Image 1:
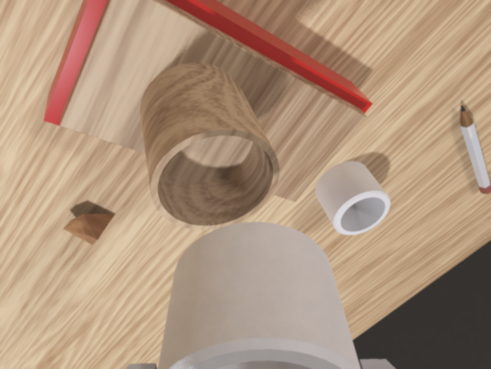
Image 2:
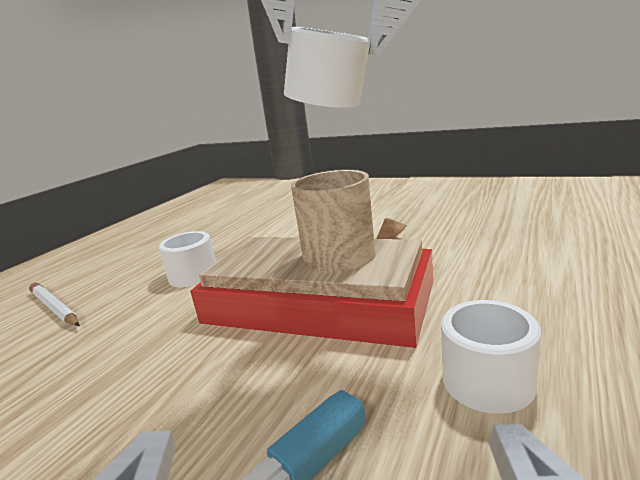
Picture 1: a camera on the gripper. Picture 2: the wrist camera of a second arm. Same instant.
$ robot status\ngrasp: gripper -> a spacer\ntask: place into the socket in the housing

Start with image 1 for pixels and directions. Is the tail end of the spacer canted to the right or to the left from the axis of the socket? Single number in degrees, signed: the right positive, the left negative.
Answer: -12
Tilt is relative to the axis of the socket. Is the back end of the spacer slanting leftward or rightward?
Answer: It slants leftward.
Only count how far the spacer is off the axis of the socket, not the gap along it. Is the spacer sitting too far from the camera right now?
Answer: No
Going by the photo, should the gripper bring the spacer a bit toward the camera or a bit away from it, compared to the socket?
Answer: A bit away from the camera, 6 mm.
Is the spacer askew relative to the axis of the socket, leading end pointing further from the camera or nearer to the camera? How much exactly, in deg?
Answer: further, 12°
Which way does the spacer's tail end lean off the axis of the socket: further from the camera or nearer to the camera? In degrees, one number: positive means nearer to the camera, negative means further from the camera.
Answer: +12
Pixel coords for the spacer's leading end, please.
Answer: (253, 284)
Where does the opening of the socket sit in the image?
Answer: (217, 184)
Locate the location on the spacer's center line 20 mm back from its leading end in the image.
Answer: (257, 358)
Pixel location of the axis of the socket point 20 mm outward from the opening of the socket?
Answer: (231, 228)
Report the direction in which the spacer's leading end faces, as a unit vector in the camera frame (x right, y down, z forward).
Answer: [-0.02, -0.54, 0.84]
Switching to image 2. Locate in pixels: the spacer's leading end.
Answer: (321, 98)
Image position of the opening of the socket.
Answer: (329, 180)
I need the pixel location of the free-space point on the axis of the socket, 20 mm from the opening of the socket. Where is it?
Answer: (324, 144)
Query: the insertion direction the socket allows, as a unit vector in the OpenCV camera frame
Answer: [0.13, 0.92, 0.37]
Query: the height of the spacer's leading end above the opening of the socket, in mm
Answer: 44 mm
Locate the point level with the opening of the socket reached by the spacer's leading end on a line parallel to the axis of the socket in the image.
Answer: (332, 182)
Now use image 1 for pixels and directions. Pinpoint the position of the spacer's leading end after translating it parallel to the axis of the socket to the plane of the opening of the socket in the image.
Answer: (215, 171)
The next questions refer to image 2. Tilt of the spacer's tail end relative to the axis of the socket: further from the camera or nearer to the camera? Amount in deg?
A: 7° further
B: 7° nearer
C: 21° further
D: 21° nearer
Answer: B
